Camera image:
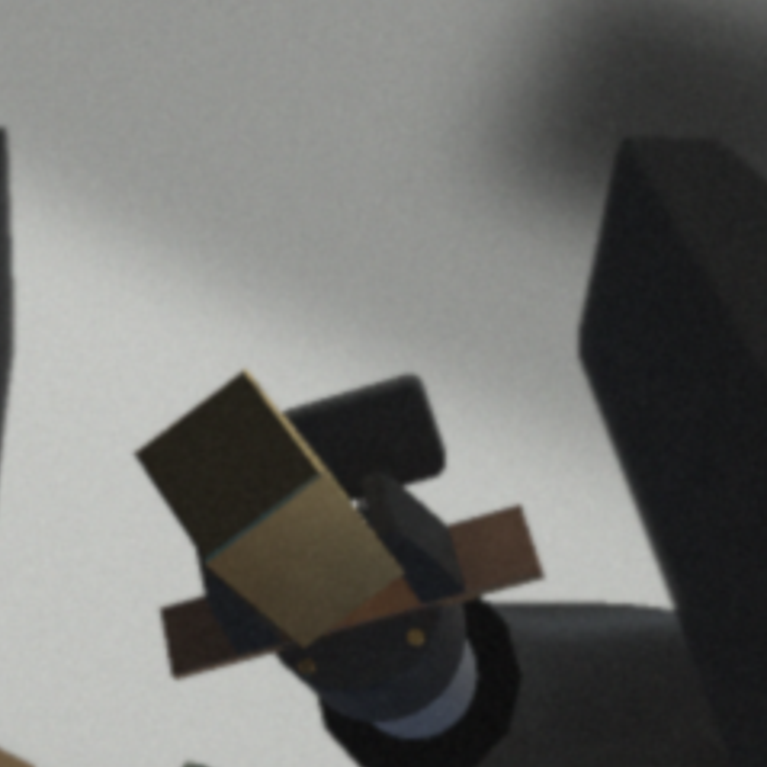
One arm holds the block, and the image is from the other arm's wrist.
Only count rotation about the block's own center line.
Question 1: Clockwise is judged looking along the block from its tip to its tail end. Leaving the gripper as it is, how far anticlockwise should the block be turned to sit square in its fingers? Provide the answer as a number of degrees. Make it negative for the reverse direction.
-21
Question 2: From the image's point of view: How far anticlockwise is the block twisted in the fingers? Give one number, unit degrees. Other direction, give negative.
21
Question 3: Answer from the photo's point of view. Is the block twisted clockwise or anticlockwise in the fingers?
anticlockwise
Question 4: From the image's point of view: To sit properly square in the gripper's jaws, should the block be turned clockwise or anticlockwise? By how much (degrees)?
21° clockwise
